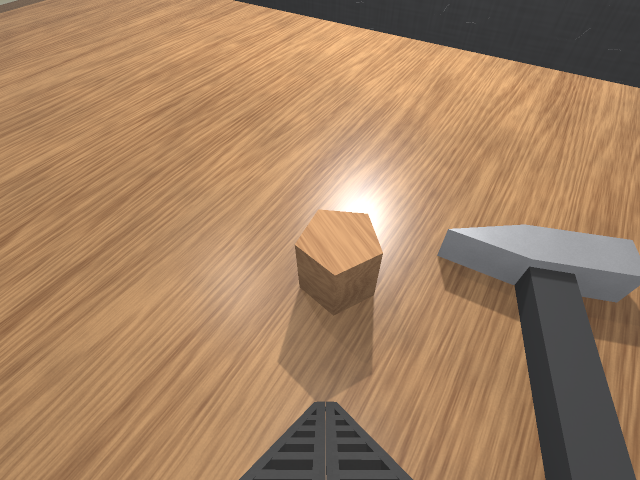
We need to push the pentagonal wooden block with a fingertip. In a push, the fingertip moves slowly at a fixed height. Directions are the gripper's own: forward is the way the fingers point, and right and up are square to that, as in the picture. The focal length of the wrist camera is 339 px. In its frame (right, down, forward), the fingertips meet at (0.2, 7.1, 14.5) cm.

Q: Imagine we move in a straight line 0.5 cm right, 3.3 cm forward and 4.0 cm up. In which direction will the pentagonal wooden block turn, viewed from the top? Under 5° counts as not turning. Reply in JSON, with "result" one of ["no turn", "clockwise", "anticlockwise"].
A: {"result": "no turn"}

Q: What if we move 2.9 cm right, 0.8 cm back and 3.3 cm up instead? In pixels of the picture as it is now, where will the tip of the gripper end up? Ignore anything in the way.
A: (395, 333)

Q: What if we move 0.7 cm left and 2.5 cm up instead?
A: (308, 347)

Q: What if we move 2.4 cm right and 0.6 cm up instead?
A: (380, 392)
